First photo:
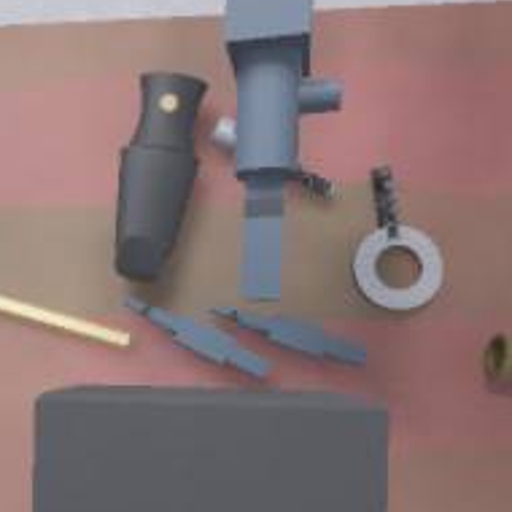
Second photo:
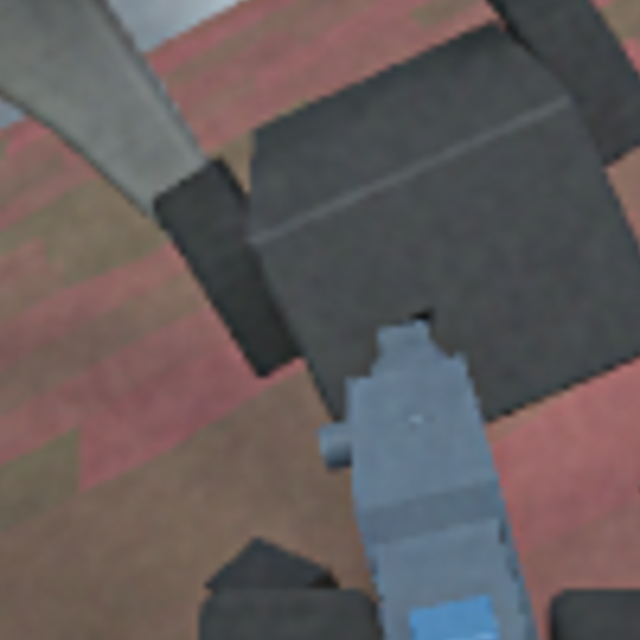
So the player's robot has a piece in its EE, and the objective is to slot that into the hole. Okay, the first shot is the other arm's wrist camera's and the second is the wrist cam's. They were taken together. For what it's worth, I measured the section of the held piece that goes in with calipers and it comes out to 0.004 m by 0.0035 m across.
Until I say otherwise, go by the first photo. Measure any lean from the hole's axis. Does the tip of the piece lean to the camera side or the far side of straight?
It leans to the far side, by 2.1°.
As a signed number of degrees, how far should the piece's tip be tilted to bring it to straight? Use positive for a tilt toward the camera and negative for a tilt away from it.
+2.1°
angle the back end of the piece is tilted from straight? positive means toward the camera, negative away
+2.1°
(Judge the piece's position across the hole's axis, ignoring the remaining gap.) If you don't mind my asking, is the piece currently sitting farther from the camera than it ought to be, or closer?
closer
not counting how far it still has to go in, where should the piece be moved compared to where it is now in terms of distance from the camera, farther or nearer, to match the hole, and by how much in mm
farther, 3.4 mm
